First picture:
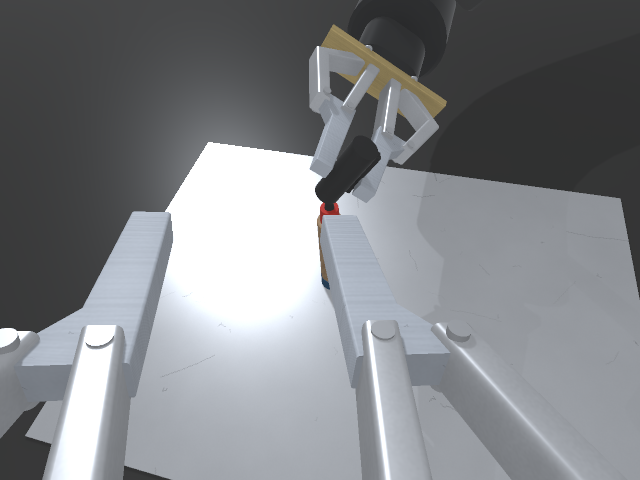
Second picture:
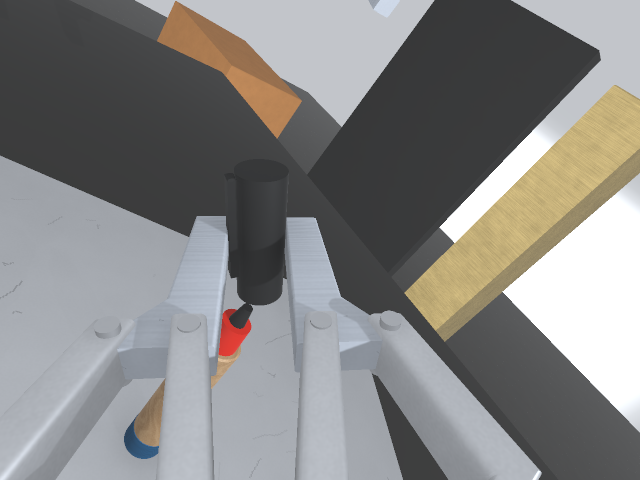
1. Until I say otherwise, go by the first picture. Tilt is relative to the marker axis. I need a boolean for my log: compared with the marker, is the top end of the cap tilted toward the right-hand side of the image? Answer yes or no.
yes
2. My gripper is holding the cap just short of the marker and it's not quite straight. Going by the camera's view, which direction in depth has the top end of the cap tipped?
Toward the camera
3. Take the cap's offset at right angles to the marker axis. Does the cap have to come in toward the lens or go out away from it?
out
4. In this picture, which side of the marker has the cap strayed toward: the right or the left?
It has strayed toward the left.
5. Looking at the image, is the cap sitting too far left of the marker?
Yes
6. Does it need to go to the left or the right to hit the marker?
right
